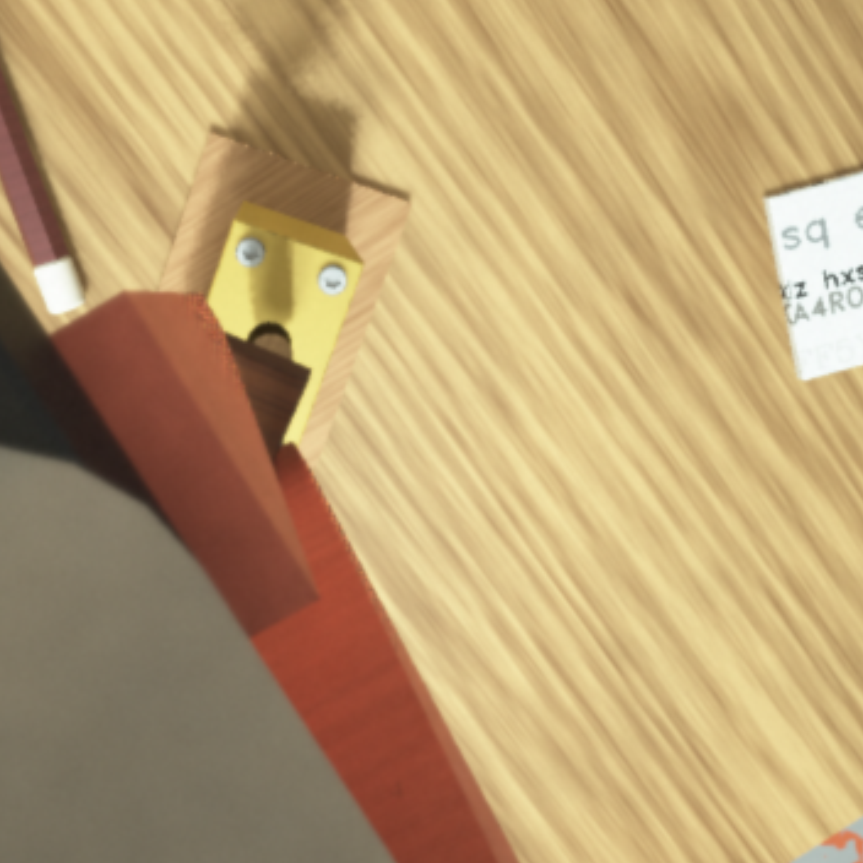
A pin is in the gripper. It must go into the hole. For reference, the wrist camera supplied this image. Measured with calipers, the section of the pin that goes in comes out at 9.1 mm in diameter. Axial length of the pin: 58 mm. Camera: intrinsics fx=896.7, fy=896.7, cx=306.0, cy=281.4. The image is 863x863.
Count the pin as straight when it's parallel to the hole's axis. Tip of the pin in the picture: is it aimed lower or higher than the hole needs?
lower

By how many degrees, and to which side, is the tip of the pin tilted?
4° to the right

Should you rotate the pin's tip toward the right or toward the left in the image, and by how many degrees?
Toward the left, 4°
